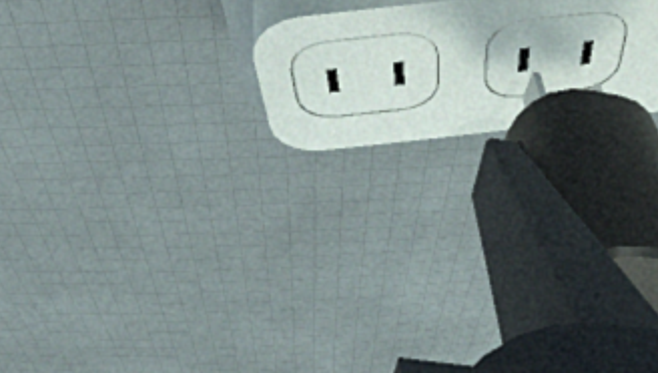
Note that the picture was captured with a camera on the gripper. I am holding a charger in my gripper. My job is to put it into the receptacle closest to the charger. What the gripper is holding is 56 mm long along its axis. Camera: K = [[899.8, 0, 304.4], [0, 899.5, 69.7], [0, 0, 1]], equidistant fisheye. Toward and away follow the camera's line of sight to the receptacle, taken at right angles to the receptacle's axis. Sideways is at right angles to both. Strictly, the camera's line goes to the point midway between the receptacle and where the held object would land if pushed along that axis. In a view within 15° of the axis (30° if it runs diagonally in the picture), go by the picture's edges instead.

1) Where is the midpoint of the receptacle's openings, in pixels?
[555, 56]
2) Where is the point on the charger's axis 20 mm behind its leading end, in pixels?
[582, 156]
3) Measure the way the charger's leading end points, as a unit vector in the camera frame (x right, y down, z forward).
[0.04, -0.56, 0.83]
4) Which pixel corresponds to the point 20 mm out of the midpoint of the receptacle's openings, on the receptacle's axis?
[579, 138]
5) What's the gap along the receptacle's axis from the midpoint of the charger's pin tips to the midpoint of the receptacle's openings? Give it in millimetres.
6.0 mm
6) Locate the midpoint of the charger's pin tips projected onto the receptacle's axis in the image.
[562, 79]
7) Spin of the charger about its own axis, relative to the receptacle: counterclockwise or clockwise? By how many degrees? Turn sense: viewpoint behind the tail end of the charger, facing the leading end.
17° clockwise
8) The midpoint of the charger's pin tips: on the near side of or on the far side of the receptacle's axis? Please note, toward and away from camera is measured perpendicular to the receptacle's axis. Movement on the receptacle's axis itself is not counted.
Far side
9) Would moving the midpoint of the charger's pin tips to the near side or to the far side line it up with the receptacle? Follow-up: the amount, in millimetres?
3.0 mm to the near side
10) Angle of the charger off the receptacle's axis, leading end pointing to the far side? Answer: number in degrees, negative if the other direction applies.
+15
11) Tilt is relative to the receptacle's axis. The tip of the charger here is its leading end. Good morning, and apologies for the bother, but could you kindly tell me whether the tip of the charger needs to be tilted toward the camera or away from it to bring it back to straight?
Toward
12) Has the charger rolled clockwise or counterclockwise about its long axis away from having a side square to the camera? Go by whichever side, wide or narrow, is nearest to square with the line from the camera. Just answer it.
Clockwise
